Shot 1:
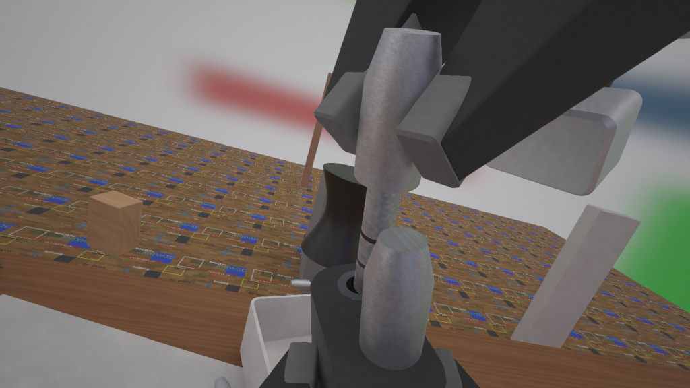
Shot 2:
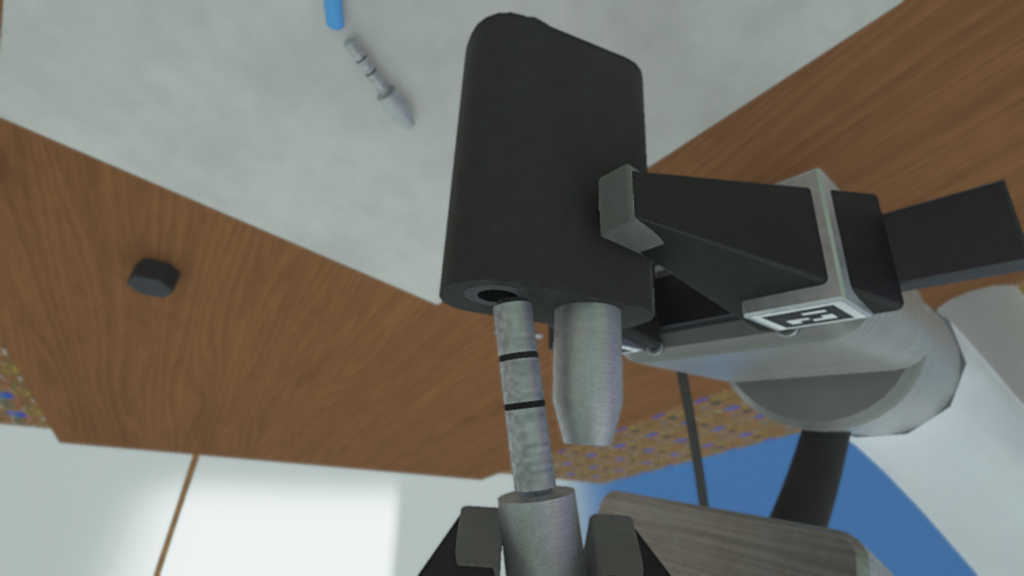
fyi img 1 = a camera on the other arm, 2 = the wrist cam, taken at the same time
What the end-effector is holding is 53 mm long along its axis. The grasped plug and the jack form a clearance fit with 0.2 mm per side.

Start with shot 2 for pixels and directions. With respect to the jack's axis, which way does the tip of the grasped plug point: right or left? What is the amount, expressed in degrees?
left, 10°
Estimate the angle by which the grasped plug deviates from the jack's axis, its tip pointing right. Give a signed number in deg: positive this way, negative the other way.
-10
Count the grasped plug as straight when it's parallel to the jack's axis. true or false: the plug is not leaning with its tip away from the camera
true
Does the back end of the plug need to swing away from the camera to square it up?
No
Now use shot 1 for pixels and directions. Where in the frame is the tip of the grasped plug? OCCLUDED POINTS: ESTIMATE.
x=366, y=287
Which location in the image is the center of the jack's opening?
x=360, y=284
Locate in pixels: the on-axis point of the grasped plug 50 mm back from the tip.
x=408, y=51
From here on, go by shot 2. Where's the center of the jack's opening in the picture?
x=497, y=296
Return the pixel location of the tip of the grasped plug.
x=511, y=300
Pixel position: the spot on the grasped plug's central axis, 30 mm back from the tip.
x=536, y=493
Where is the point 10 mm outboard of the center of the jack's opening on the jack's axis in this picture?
x=493, y=355
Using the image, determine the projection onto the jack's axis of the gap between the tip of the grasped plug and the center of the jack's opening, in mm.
0.6 mm
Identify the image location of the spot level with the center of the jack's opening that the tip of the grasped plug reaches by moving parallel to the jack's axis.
x=511, y=297
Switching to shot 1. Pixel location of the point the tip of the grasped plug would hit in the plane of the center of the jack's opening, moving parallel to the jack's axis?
x=366, y=289
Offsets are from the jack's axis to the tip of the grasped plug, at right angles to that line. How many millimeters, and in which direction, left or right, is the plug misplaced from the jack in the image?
1.6 mm, right
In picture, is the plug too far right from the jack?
Yes
